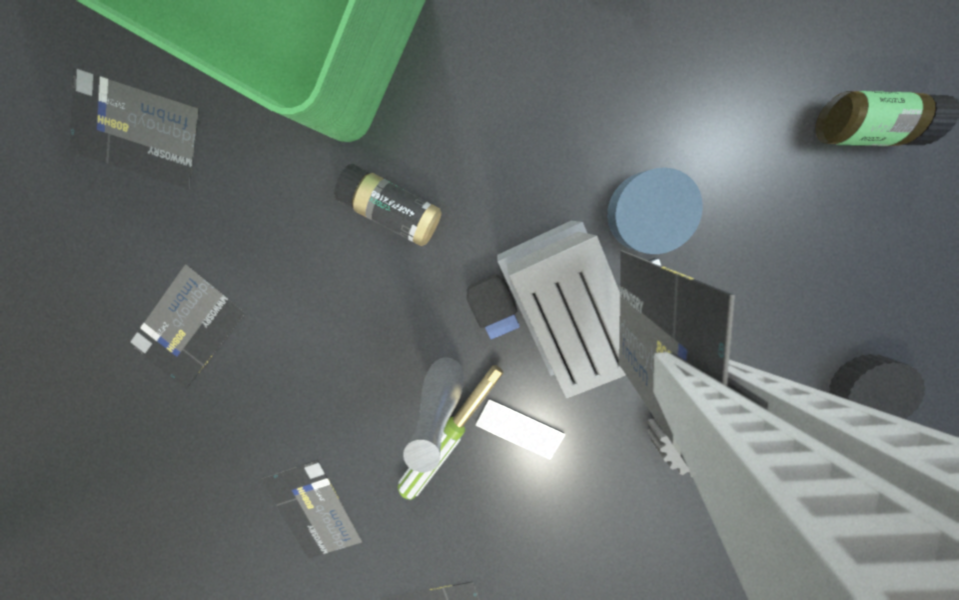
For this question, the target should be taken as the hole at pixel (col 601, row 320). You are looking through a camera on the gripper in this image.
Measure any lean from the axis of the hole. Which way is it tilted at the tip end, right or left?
right
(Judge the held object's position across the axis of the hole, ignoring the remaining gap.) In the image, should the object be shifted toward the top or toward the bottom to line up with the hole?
Toward the bottom
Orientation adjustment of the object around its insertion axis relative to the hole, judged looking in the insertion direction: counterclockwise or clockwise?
counterclockwise
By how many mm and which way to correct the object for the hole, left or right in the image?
3.6 mm left
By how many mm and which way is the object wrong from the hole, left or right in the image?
3.6 mm right
